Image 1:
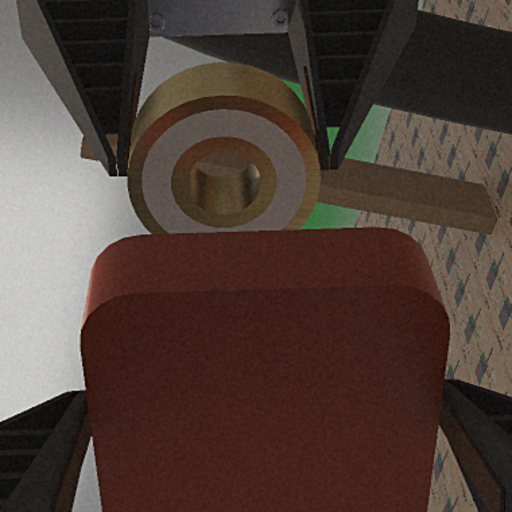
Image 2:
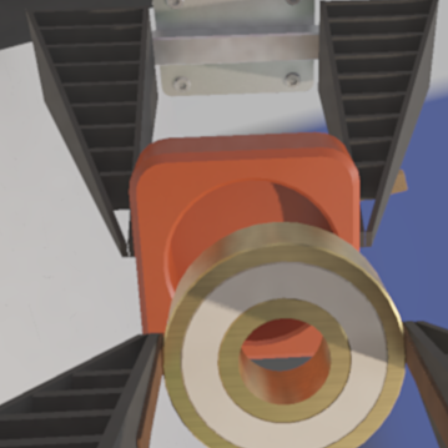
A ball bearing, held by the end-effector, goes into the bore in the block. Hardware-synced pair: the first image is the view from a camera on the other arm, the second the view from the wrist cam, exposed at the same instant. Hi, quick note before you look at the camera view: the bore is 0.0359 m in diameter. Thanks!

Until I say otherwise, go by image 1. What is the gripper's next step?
Tilt the ball bearing's back end 4.9 deg further from the camera, pivoting on its leading end. Shift the ball bearing 3 mm to the right and 6 mm further from the camera. Then push it straight in.
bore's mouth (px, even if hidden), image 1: (251, 366)
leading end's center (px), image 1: (223, 183)
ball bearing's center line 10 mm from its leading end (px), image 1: (223, 156)
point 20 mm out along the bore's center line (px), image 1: (246, 293)
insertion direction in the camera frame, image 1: [0.01, 0.58, -0.81]
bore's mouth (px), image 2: (253, 264)
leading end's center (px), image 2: (280, 331)
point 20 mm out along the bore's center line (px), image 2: (256, 301)
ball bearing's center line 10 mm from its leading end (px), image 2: (283, 354)
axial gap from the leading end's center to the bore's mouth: 48 mm
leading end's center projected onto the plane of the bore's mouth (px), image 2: (267, 235)
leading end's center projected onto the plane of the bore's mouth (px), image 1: (230, 333)
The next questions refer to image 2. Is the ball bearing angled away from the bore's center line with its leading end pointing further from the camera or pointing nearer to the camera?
further
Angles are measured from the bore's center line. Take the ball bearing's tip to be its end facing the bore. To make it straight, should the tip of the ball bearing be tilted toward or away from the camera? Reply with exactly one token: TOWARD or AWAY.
TOWARD
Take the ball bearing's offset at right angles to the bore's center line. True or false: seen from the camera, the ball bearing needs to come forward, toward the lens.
False
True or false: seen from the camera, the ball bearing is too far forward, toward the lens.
True
